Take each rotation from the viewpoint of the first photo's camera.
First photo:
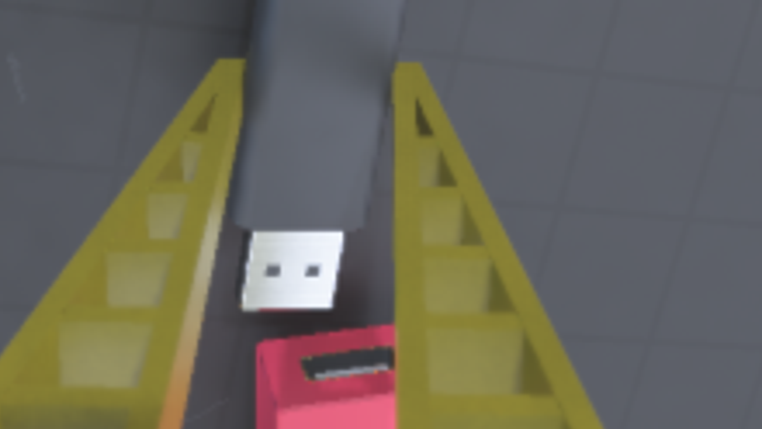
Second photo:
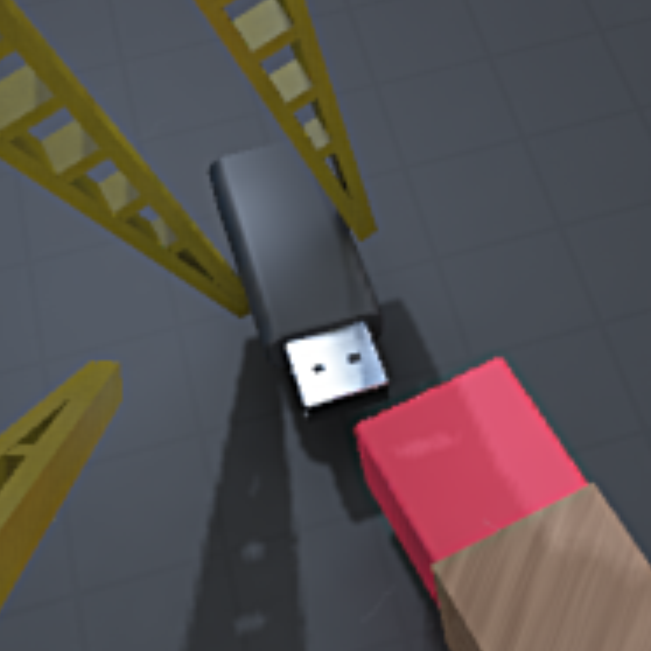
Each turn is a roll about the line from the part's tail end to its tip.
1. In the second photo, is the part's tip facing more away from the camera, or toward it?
Toward
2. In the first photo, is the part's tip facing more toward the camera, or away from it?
Away
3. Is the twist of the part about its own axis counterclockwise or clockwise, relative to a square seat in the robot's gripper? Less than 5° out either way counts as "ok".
Counterclockwise
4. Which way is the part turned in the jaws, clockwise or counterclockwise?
Counterclockwise
